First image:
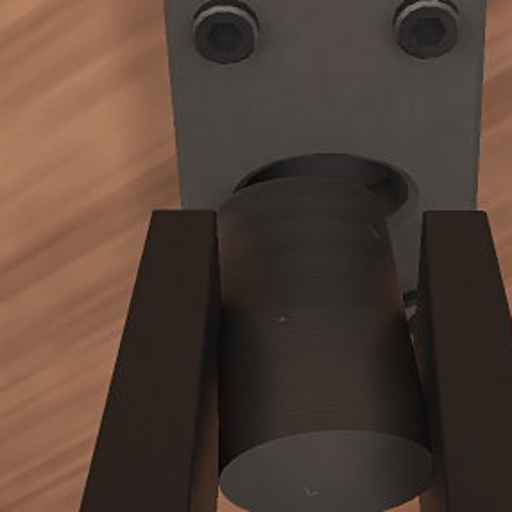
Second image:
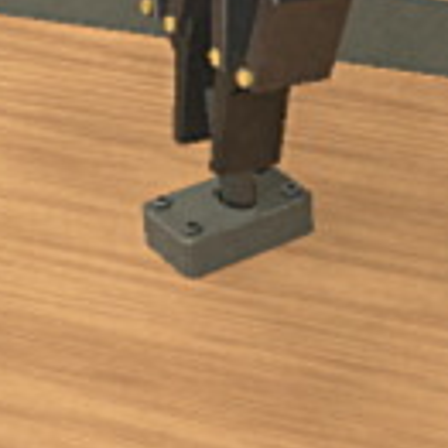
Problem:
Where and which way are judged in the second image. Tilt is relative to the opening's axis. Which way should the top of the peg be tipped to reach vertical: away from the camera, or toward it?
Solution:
toward

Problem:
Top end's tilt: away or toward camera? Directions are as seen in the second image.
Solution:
away

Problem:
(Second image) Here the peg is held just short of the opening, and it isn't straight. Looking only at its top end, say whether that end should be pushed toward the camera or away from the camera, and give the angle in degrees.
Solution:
Toward the camera, 2°

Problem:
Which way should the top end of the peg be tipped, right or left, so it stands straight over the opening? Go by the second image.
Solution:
It should be tipped right.

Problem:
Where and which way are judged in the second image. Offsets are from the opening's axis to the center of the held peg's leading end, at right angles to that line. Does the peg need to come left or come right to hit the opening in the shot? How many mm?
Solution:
Left, 1.3 mm

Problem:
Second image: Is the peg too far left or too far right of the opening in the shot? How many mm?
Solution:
Right, 1.3 mm

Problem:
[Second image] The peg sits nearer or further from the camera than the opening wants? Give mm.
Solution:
Nearer, 2.2 mm.
